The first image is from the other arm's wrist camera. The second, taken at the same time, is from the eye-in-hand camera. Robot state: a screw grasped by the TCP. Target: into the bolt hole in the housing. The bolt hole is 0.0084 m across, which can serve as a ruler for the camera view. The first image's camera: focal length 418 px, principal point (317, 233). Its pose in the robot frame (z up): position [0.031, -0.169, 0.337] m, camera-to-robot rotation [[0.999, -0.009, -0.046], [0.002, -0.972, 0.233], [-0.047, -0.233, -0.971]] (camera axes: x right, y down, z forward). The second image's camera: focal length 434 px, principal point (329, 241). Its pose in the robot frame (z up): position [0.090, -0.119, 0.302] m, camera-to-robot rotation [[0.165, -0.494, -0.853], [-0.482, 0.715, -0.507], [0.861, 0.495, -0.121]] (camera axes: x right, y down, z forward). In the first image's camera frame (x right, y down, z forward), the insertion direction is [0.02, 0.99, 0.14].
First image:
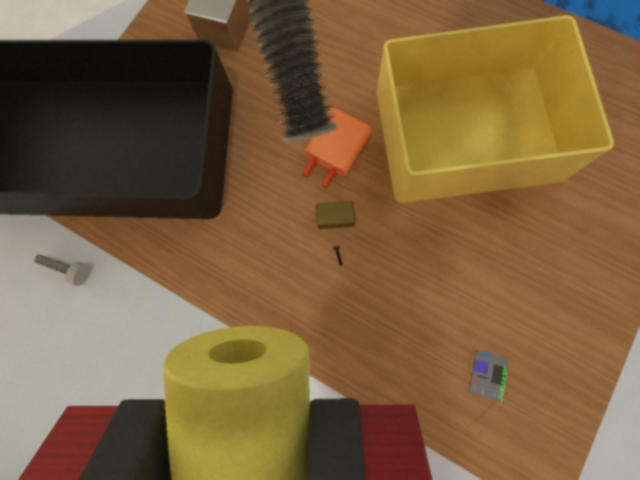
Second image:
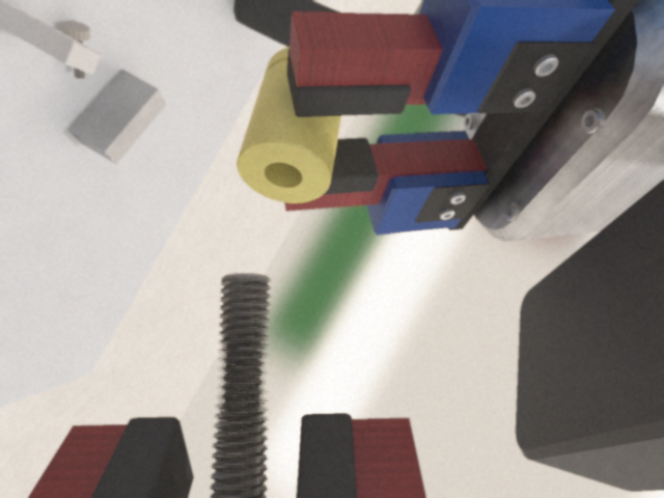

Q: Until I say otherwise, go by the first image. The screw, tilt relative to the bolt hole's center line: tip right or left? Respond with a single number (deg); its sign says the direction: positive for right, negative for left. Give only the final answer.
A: 14
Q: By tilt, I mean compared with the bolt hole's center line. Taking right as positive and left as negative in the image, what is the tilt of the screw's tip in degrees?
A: 14°
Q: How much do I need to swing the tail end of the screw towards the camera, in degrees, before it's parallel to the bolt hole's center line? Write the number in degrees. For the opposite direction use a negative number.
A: -9
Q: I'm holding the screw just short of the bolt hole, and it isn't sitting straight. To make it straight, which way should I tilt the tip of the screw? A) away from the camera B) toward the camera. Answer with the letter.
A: B
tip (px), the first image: (310, 135)
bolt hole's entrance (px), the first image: (237, 350)
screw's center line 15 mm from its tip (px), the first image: (281, 15)
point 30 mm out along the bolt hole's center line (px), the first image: (228, 138)
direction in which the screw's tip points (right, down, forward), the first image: [0.24, 0.92, 0.31]
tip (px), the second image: (246, 277)
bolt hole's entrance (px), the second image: (283, 175)
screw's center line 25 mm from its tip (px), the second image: (240, 452)
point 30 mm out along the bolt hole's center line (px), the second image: (252, 303)
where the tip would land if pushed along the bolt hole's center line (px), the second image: (282, 138)
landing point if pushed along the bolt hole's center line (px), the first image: (314, 347)
